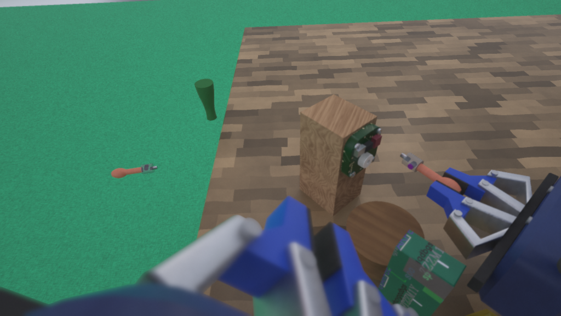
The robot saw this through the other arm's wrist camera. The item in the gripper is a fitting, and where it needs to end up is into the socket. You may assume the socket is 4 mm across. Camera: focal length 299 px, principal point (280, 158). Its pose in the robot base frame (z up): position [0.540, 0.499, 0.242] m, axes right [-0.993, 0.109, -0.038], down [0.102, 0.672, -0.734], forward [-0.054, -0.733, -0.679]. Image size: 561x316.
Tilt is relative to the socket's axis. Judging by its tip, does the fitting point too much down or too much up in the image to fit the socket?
up

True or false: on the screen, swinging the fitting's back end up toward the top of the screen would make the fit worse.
False

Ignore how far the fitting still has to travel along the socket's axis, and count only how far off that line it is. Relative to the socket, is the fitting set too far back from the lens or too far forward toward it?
Too far back from the lens, 10.6 mm.

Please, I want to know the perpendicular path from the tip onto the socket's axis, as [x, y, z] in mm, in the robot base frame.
[16.9, 11.4, -5.9]

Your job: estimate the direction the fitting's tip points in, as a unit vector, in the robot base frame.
[0.51, -0.86, 0.05]

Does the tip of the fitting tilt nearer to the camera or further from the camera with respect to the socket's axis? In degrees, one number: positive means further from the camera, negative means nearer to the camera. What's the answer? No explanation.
0

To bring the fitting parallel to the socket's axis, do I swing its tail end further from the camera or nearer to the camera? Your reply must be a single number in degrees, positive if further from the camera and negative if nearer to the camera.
0

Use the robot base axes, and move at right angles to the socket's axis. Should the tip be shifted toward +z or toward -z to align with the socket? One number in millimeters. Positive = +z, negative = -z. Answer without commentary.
-5.9
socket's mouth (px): (368, 161)
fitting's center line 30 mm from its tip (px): (434, 176)
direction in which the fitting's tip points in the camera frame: [-0.60, -0.56, 0.57]
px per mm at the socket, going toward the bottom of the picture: 1.2
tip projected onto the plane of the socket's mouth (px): (384, 145)
